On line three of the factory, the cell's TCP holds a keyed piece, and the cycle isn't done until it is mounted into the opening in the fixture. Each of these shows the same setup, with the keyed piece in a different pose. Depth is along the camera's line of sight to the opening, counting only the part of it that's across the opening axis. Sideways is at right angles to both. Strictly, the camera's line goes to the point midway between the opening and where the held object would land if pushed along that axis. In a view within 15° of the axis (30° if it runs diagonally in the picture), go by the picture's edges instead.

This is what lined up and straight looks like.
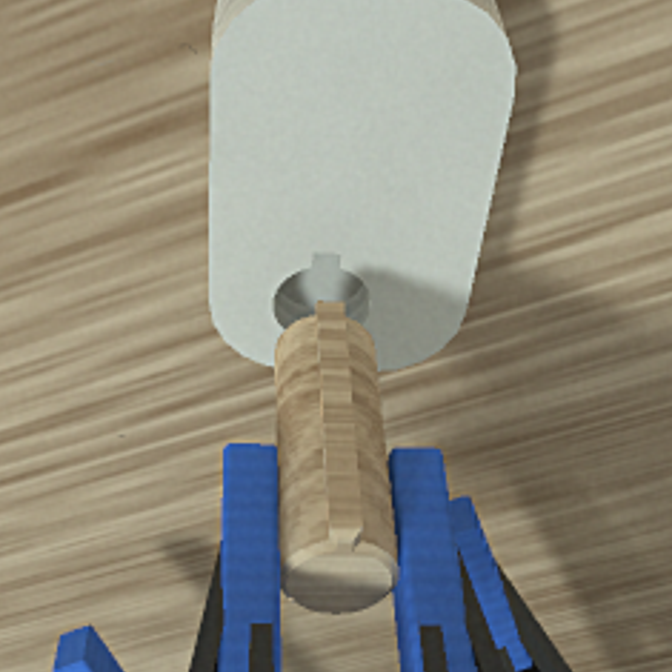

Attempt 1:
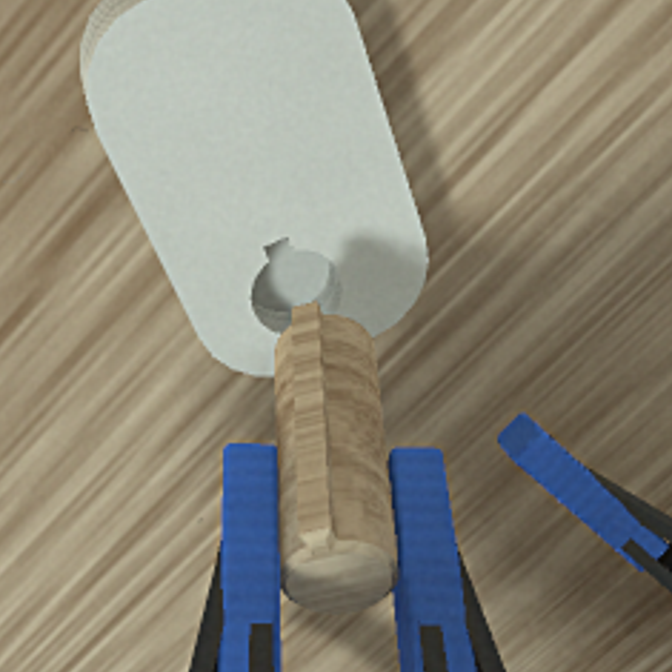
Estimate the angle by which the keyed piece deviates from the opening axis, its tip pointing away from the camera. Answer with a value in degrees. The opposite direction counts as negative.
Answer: -7
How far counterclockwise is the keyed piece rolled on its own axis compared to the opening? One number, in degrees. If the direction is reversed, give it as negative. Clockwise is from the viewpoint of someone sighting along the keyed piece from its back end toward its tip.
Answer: 0
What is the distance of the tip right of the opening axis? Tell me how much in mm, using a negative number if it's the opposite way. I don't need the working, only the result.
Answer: 0

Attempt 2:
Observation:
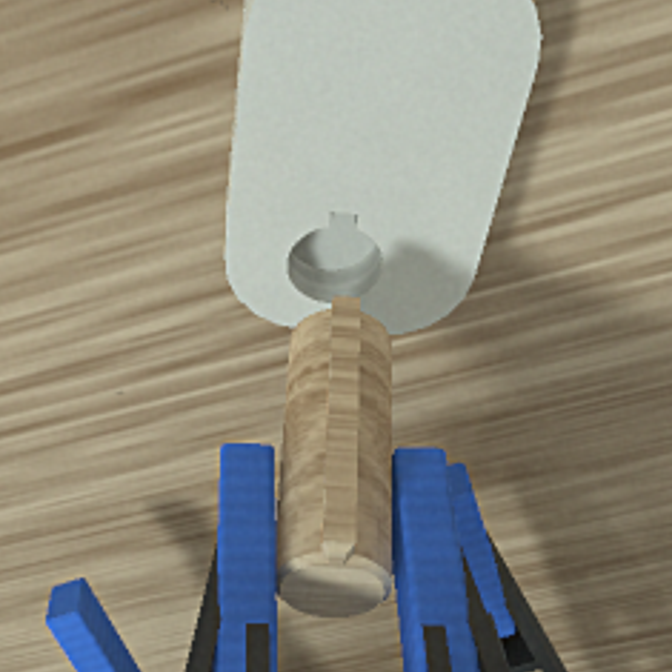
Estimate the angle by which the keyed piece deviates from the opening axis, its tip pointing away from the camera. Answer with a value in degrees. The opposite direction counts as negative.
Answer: -4
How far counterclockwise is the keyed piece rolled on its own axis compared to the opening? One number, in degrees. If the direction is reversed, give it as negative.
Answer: +3
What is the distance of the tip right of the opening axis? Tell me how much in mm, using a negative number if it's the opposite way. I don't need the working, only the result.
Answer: 0

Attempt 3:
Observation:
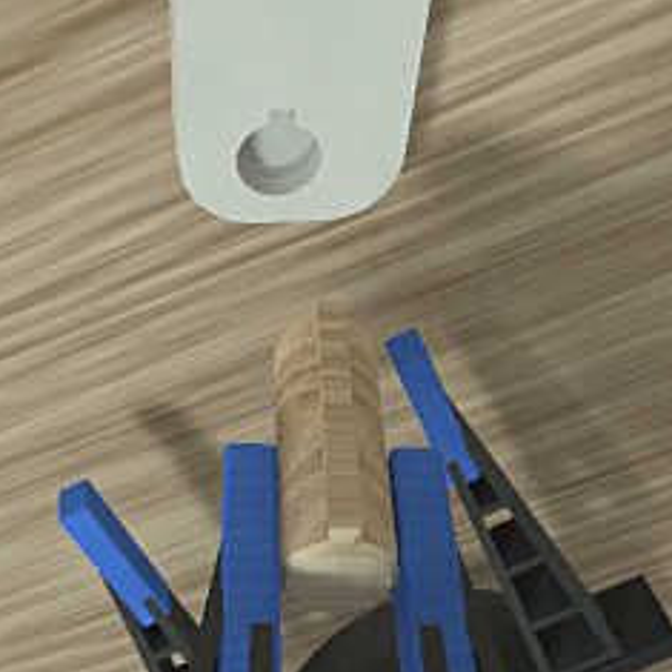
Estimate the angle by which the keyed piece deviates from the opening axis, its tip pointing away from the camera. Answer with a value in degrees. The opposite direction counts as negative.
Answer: +5
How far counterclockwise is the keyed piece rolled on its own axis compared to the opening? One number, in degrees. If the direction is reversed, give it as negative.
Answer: 0
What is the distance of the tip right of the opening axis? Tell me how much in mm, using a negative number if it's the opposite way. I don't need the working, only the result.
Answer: 0

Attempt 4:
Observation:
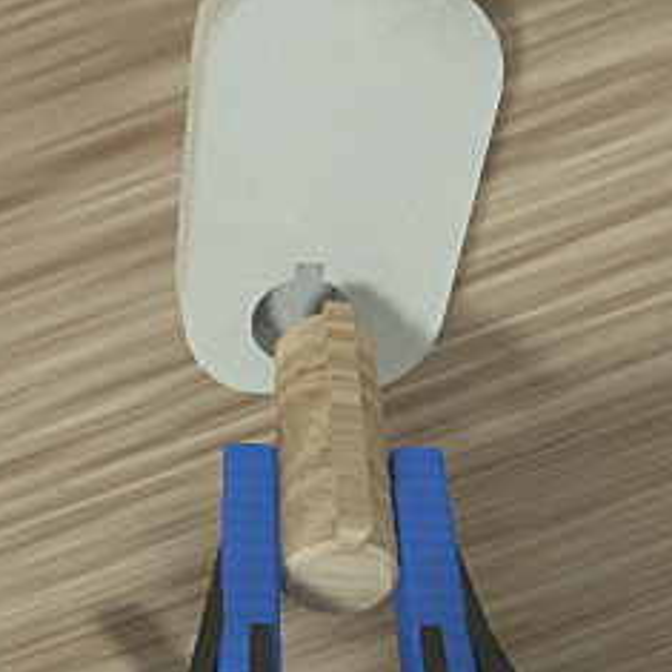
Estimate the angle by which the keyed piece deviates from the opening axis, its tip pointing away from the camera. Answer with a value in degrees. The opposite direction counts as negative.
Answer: -4
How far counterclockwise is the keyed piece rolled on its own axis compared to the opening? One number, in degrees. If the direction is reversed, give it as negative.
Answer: -2
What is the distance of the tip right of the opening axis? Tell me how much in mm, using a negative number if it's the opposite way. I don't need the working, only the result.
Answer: +2

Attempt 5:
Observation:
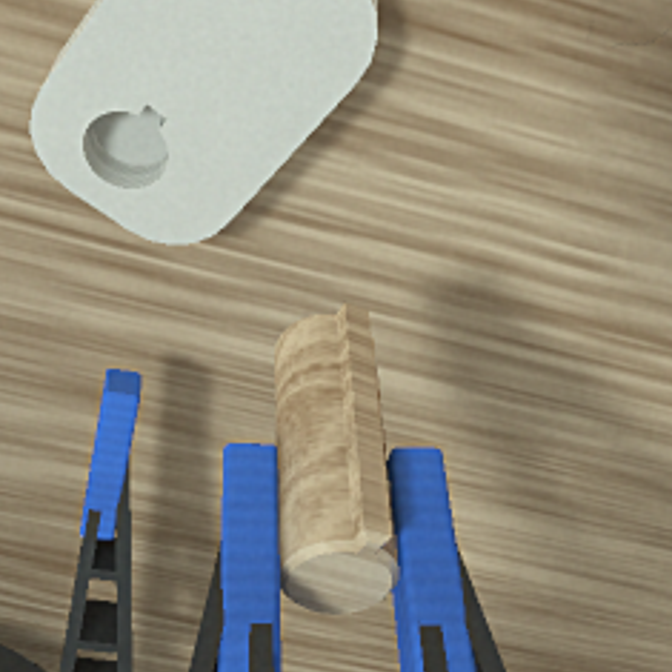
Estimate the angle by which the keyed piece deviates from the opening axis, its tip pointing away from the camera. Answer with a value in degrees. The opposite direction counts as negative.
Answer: -2
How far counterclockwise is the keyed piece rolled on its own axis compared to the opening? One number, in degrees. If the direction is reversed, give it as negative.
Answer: +12
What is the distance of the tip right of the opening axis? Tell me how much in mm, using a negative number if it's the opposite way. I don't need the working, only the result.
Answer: +34

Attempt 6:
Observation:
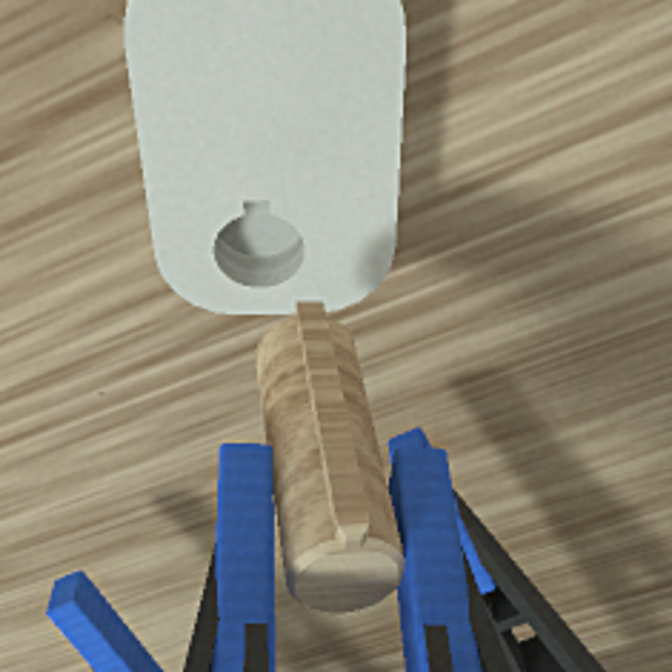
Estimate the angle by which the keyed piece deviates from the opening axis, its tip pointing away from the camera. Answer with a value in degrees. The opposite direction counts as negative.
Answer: +1
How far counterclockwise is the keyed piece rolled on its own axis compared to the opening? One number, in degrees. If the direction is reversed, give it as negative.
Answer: -5
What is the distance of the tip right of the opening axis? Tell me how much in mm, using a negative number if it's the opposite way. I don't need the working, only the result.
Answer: +6

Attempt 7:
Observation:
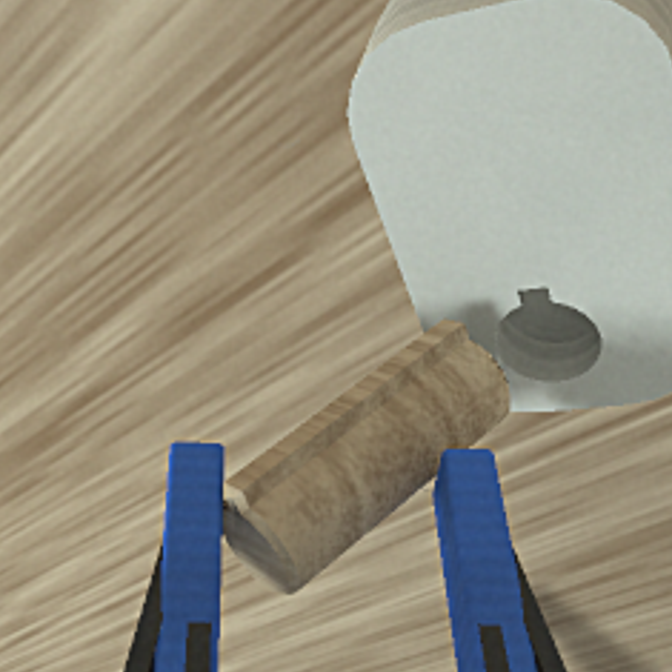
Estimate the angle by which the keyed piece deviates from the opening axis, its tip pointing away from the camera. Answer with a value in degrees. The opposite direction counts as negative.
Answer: -3
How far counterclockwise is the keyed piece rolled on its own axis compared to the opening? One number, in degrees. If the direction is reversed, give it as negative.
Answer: +3
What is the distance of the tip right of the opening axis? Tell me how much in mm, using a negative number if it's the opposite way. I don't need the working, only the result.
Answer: -8
